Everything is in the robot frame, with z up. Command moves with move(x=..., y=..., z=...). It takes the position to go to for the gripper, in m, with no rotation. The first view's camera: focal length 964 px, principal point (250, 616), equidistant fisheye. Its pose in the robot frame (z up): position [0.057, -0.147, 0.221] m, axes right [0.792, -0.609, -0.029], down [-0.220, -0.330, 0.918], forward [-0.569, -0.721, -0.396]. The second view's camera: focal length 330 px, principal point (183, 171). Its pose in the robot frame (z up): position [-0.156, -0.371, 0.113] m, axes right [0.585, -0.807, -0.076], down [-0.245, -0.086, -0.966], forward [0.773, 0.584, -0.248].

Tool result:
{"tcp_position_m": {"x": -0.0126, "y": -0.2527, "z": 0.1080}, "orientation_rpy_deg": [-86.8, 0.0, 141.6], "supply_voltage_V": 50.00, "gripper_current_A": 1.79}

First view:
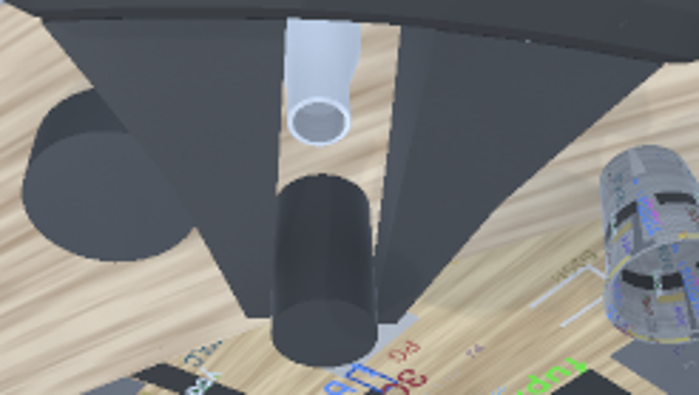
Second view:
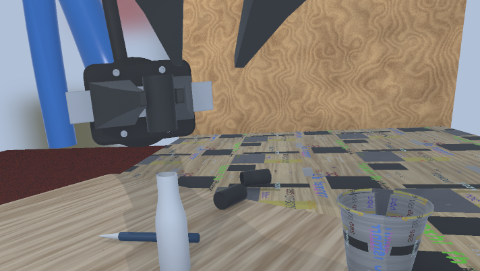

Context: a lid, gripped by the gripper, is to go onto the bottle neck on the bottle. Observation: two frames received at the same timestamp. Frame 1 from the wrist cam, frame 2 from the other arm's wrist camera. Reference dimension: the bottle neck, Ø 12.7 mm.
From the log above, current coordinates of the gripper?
{"x": -0.0126, "y": -0.2527, "z": 0.1080}
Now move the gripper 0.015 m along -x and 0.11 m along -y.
move(x=-0.0276, y=-0.3627, z=0.1080)
